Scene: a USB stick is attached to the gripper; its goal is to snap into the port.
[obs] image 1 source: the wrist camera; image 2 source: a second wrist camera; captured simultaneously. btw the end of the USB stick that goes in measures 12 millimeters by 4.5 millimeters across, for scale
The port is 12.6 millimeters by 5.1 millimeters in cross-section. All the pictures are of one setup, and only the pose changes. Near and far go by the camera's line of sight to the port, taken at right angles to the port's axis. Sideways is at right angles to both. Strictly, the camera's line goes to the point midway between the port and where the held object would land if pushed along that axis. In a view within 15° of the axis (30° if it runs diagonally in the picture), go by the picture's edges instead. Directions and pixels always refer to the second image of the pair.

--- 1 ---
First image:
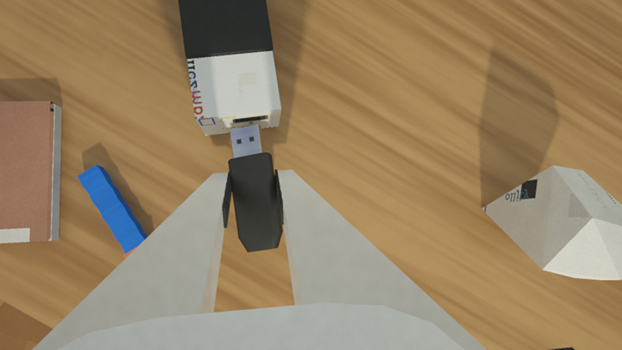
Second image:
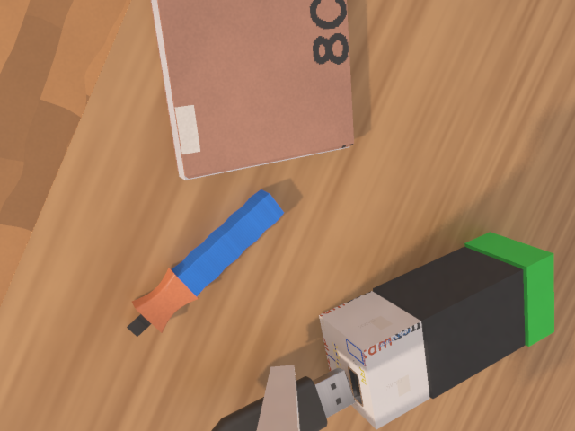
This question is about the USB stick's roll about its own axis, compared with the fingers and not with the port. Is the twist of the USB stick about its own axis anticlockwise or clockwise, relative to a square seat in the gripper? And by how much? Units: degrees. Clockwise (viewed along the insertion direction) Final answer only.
anticlockwise, 18.9°

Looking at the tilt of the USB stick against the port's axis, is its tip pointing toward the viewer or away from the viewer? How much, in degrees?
0.0°

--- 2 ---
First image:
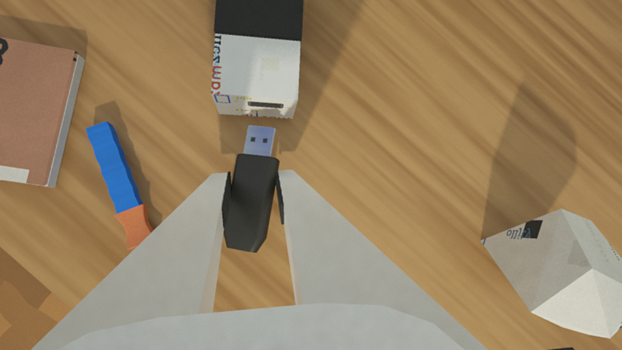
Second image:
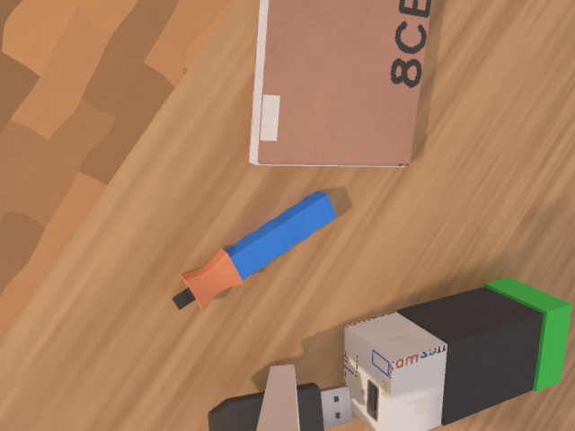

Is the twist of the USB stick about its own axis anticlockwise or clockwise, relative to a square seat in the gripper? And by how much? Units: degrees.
anticlockwise, 23.0°

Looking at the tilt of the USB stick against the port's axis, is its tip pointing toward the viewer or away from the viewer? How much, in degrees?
away, 4.3°

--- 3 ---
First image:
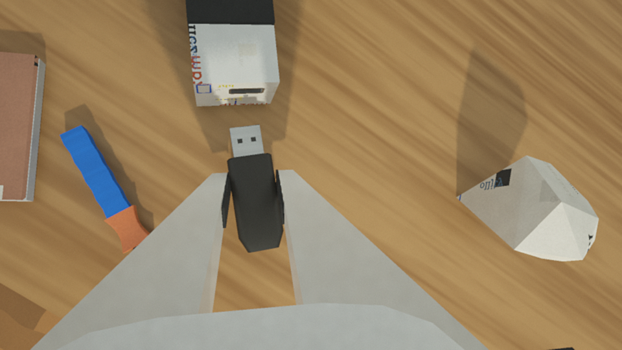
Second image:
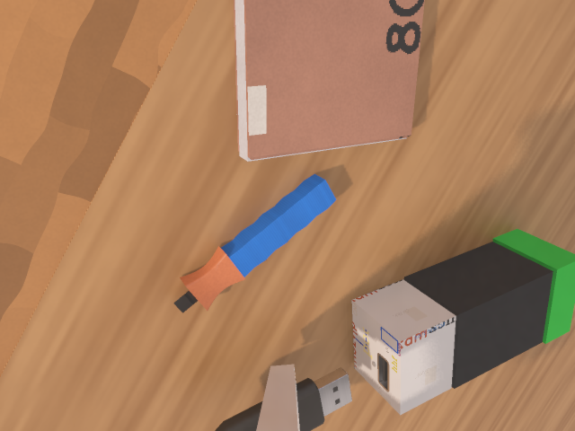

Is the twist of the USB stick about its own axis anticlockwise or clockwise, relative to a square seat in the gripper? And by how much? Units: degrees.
clockwise, 2.9°

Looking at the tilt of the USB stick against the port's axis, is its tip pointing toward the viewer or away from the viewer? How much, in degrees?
toward, 2.6°
